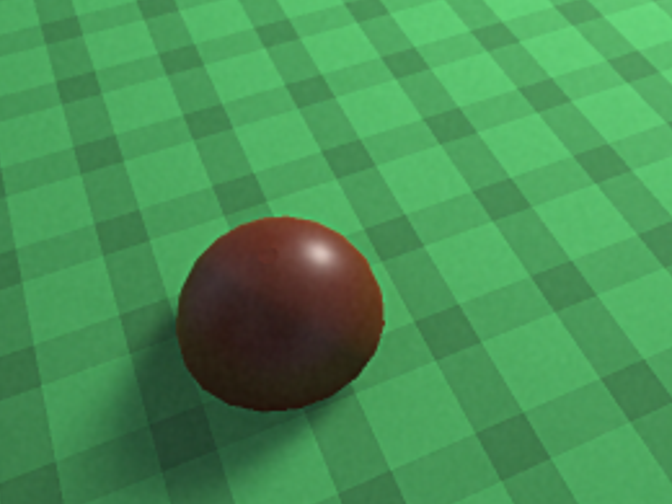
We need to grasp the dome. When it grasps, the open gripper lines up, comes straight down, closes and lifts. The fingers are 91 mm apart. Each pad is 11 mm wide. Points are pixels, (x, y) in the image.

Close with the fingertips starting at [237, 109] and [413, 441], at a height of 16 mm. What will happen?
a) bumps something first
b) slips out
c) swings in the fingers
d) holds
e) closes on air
b
